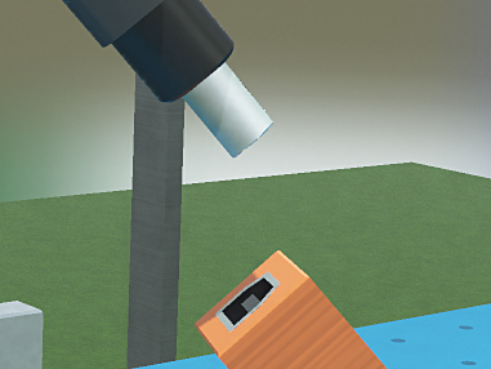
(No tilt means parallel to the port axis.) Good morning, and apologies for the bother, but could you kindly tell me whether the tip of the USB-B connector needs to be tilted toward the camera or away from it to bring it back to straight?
Toward
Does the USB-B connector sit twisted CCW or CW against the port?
It sits twisted 6° CW.
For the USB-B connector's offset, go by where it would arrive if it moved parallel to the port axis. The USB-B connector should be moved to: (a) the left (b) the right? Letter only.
a
